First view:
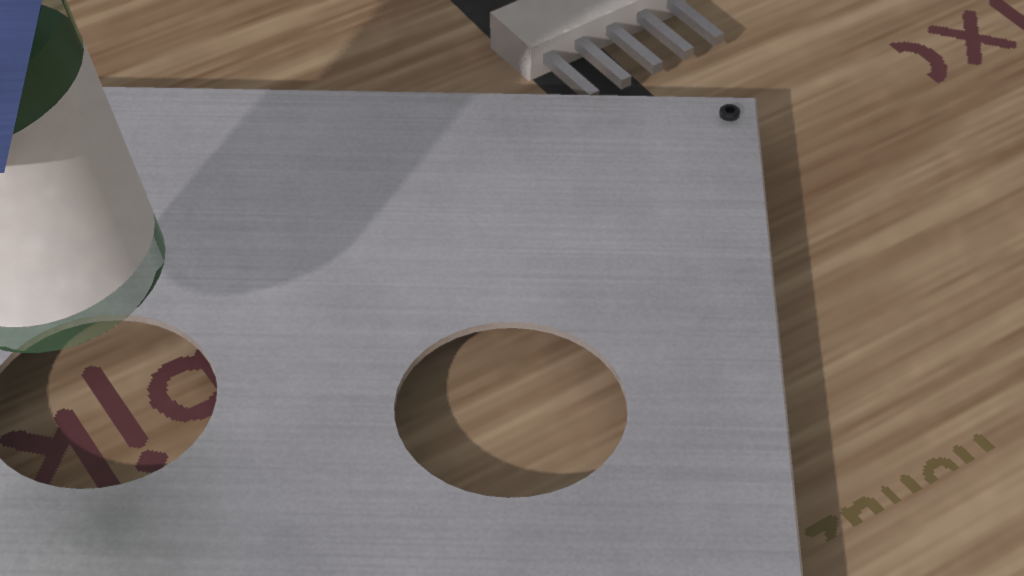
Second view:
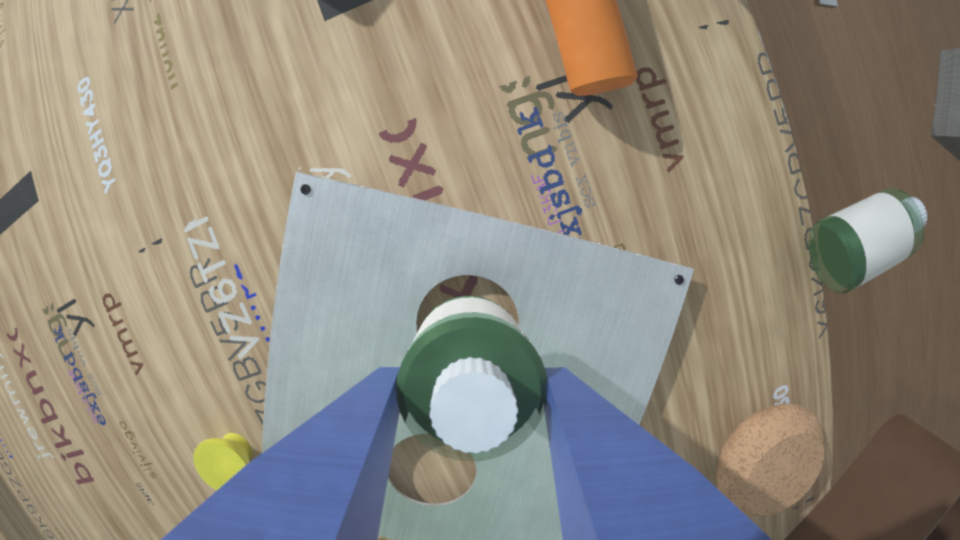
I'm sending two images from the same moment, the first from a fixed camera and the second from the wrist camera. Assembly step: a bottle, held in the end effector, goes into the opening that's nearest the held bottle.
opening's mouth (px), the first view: (100, 397)
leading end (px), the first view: (65, 281)
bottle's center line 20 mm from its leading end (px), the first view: (21, 189)
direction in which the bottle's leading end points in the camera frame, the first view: [0.16, 0.68, 0.71]
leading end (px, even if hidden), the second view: (469, 347)
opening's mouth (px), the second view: (467, 325)
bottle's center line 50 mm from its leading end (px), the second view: (472, 391)
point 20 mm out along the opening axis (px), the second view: (467, 343)
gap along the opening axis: 27 mm
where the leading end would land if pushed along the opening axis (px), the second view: (469, 321)
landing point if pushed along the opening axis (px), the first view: (91, 395)
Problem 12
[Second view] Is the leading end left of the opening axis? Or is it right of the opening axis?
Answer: right
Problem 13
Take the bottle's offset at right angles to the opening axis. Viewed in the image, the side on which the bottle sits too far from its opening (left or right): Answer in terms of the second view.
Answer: Right
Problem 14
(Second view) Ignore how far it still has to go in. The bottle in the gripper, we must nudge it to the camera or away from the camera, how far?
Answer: Away from the camera, 1 mm.
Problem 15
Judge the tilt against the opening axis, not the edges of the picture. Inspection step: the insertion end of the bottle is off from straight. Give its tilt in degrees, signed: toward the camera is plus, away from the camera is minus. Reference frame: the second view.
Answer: -9°
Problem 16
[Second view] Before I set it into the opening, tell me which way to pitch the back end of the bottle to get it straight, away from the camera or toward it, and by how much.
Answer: Away from the camera by 9°
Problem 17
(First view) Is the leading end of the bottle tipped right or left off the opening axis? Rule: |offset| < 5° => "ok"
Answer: right
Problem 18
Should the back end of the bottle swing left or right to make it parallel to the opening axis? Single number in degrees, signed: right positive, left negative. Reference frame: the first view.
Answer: 9
